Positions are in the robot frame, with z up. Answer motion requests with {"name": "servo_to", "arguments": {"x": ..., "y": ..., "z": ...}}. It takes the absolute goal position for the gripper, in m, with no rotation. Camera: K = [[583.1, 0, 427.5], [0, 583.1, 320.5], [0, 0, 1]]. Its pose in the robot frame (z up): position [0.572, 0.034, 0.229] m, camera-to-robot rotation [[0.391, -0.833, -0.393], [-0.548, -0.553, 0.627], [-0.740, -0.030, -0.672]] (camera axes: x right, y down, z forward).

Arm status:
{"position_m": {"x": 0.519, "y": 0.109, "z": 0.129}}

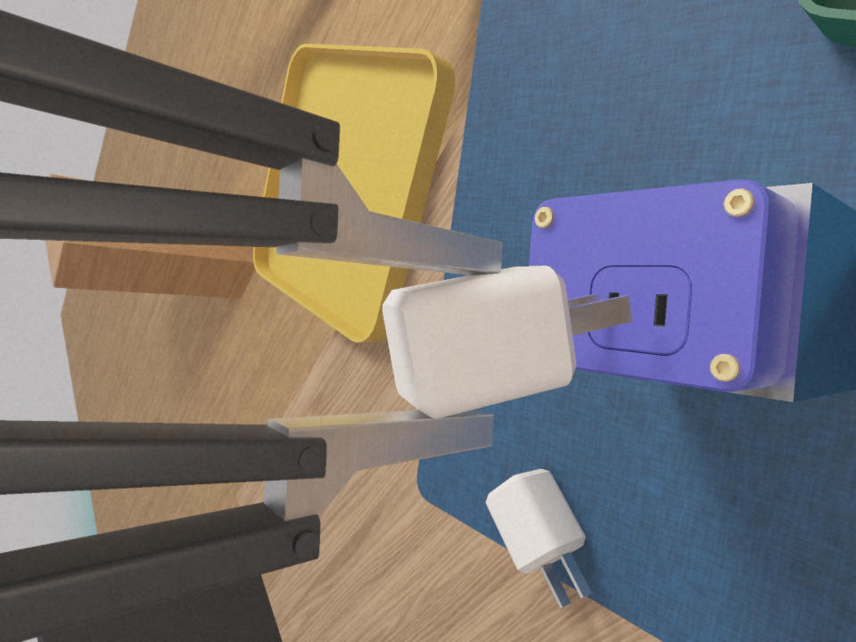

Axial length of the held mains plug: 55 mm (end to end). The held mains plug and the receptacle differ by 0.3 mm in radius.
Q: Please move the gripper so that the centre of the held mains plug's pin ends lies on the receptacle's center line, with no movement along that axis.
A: {"name": "servo_to", "arguments": {"x": 0.520, "y": 0.107, "z": 0.129}}
